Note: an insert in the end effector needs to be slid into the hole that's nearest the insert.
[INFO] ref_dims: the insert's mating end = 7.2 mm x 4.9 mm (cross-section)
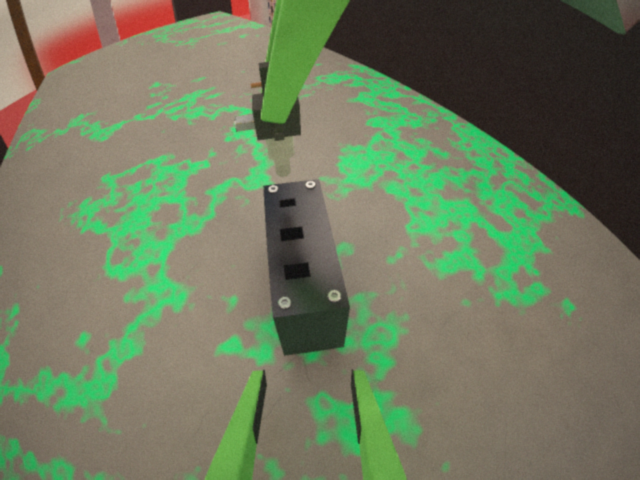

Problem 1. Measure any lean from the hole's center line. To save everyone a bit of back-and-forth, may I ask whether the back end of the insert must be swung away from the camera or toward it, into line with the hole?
Away

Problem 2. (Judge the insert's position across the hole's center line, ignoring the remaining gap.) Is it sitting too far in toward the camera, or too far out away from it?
Too far out away from it
